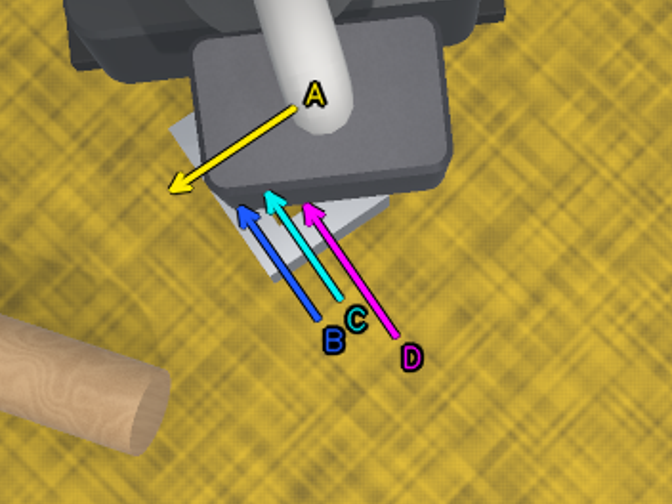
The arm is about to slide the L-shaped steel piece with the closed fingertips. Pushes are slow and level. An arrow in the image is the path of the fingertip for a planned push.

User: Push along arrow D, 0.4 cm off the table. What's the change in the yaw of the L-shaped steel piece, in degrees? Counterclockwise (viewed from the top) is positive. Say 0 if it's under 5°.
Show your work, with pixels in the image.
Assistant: The push goes from [395, 335] to [306, 206].
In the image, it goes mostly up.
The center of mass is at [273, 204].
The push's line passes right of the center of mass.
Pushing up, right of the center of mass, turns it counterclockwise.
Answer: 8
